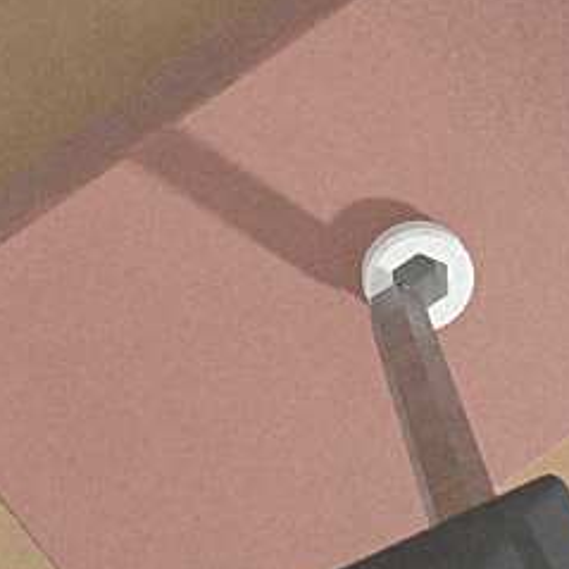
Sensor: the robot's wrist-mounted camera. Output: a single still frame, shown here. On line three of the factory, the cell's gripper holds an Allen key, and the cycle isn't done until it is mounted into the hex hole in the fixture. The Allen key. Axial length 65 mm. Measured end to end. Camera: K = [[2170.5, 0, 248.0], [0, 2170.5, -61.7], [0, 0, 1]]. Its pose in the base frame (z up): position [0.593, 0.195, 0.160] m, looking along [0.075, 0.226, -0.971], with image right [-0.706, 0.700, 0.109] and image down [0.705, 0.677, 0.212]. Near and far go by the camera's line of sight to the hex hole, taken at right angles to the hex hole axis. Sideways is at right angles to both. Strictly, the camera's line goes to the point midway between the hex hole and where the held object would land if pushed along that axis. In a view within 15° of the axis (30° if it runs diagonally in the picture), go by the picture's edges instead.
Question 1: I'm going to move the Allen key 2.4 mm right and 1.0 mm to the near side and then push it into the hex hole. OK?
No. Tilt the Allen key's back end 2° right and 3° to the far side, pivoting on its tip. Roll it 2° counterclockwise, as seen from its back end. Then make that move, and guide it straight in.

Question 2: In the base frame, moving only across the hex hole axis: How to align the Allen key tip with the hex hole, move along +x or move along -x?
-x

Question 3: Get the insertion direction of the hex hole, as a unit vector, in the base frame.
[0.00, 0.00, -1.00]
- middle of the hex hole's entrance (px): [420, 282]
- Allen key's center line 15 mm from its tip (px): [423, 392]
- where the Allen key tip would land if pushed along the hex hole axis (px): [395, 308]
